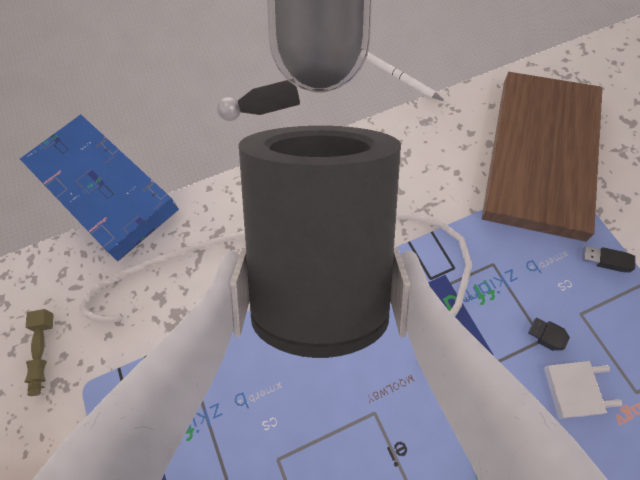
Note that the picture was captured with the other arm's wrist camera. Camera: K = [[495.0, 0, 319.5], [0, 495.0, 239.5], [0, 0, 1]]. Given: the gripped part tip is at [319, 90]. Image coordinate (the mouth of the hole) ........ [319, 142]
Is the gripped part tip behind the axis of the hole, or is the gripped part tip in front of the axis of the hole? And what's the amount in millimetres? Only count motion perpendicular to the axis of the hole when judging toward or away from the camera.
Behind, 3.4 mm

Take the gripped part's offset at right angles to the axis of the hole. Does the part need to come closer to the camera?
Yes.
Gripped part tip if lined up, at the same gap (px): [319, 93]
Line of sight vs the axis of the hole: 76°
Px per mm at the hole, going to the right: 4.5
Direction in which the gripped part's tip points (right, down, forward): [0.00, 0.89, 0.45]
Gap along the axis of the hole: 10.6 mm
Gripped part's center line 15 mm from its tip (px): [319, 15]

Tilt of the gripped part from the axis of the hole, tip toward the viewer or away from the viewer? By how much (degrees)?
Away, 2°

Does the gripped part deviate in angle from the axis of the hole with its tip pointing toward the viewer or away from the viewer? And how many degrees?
Away, 2°
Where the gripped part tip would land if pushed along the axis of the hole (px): [319, 138]
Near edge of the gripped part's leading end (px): [319, 92]
